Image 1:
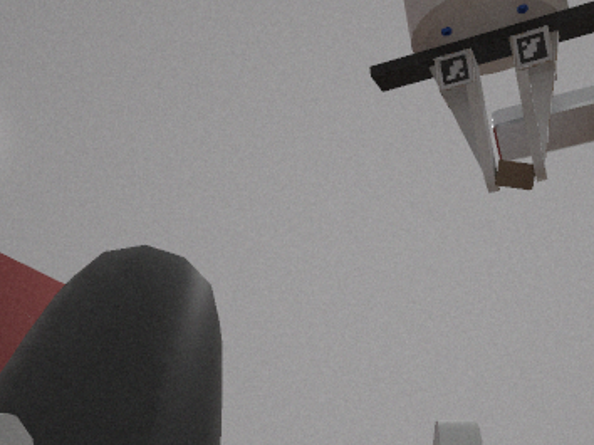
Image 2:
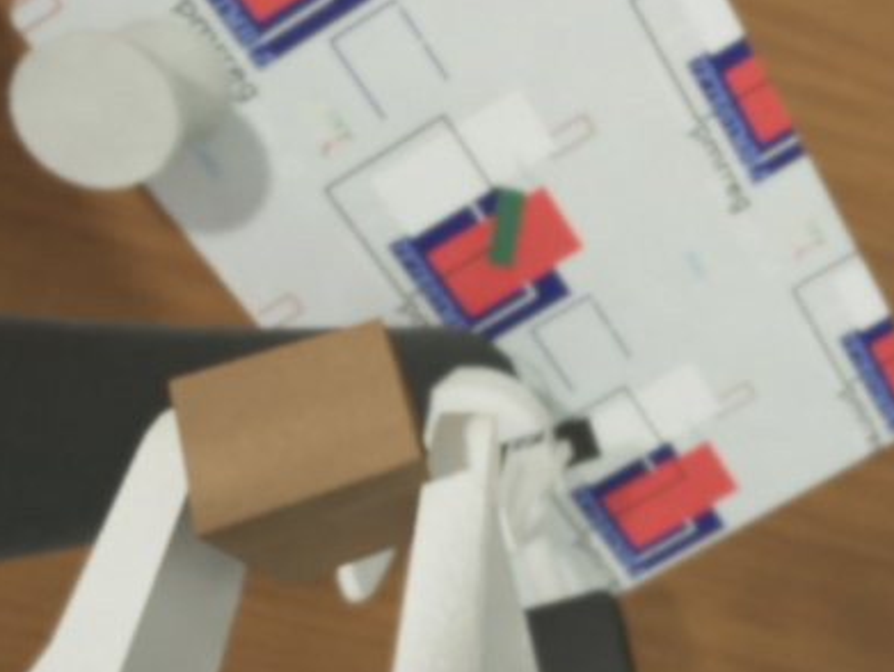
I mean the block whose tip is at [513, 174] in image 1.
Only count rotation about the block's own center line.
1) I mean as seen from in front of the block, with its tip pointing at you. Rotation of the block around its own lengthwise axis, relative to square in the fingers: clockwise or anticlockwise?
Clockwise
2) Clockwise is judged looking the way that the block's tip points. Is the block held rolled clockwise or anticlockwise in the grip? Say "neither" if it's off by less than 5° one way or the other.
Anticlockwise
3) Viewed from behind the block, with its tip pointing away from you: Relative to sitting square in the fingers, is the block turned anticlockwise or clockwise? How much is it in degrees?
Anticlockwise, 21.2°
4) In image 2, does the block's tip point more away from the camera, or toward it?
Away
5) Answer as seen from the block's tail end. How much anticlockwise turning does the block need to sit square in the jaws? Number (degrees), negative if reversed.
-21.2
